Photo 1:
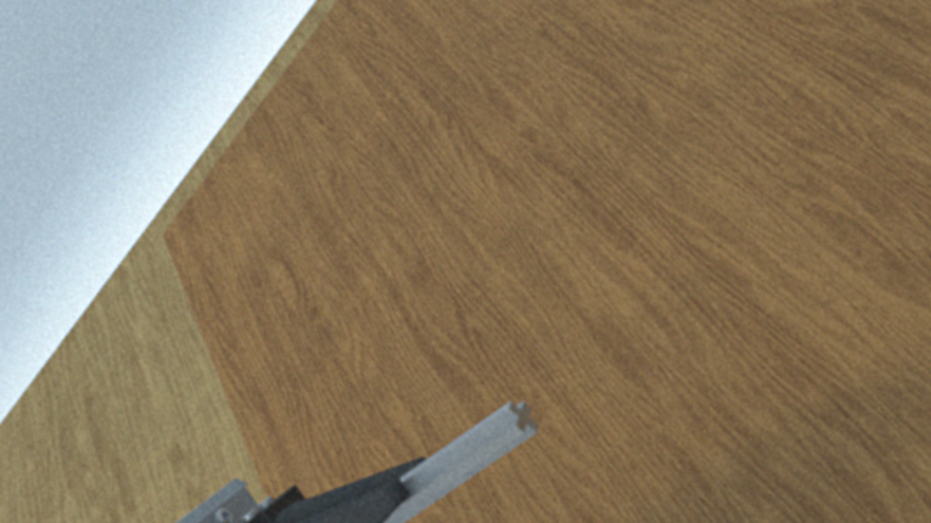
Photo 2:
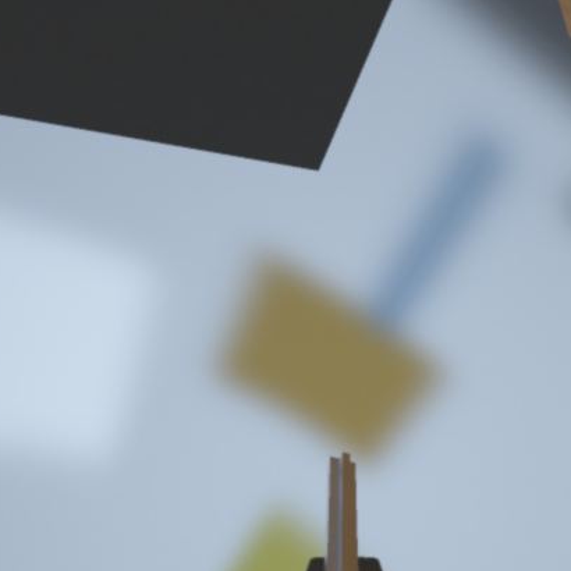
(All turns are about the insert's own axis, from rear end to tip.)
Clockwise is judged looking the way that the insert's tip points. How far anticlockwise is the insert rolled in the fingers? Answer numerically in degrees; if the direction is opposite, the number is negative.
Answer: -20
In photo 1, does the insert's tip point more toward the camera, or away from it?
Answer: Toward
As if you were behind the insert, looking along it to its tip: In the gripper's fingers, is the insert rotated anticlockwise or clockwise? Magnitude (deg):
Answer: 20° clockwise
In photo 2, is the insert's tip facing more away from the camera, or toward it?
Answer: Away
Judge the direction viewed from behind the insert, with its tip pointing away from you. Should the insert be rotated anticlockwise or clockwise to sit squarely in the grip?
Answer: Anticlockwise
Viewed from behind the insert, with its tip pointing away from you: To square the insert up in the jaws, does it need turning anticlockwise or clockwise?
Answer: Anticlockwise
